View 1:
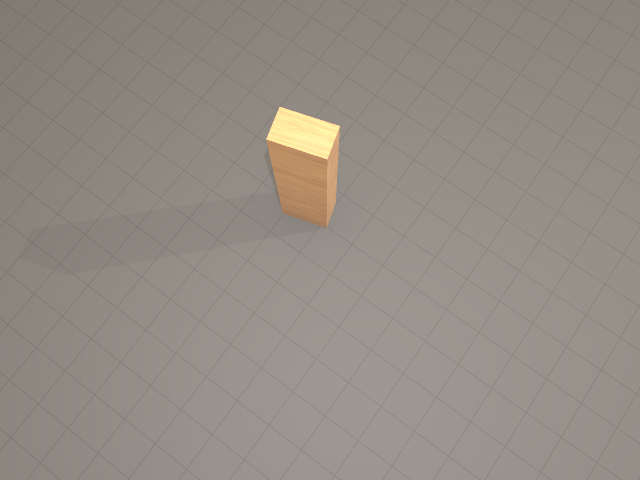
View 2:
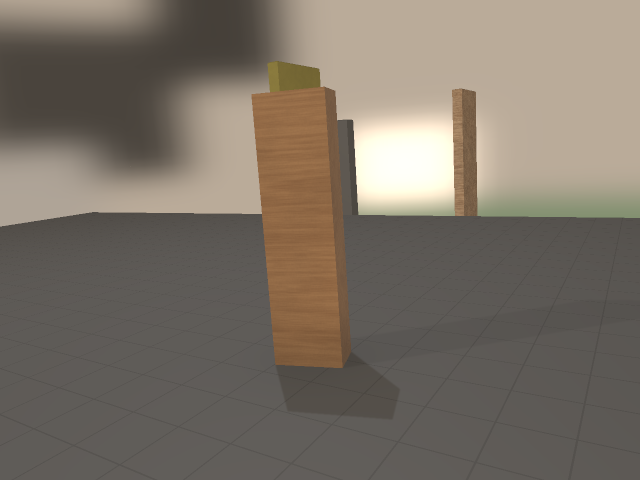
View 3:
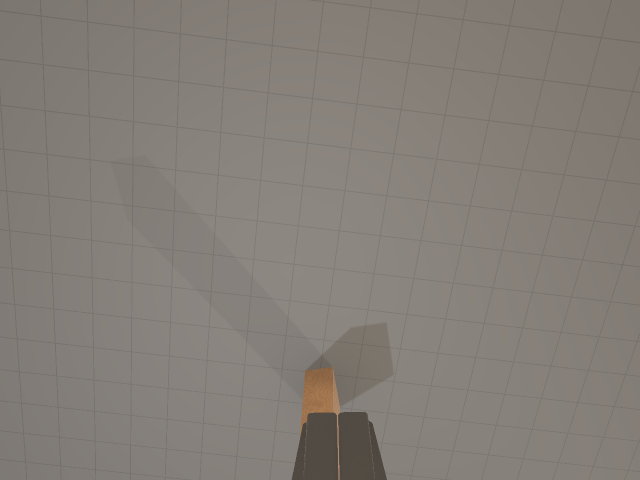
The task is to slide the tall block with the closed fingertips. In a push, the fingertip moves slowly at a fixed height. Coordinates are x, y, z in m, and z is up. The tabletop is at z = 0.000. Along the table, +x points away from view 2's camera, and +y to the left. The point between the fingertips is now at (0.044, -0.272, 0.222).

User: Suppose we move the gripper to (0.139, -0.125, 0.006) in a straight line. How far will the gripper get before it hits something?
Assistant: About 0.196 m

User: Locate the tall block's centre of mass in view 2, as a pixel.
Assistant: (304, 231)
